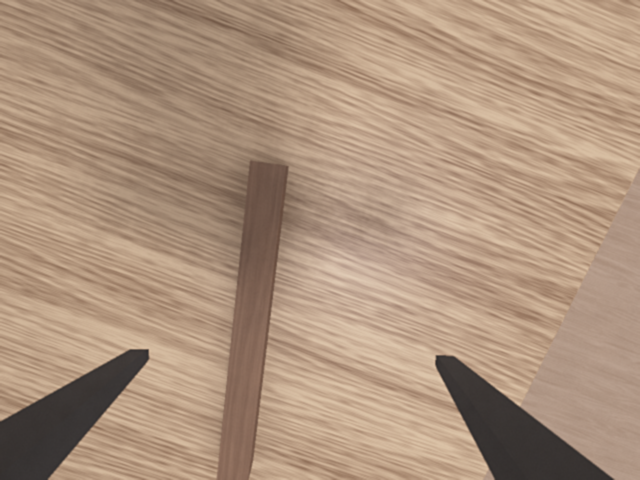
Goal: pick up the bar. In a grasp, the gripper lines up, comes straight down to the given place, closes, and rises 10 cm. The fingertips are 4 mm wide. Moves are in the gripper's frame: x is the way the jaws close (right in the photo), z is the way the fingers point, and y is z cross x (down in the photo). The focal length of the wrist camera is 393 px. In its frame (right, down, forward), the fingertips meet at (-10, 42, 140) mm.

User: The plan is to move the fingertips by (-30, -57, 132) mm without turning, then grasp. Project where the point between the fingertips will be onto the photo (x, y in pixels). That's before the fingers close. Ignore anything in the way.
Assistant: (262, 185)

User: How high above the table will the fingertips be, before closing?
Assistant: 11 mm

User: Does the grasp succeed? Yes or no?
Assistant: Yes
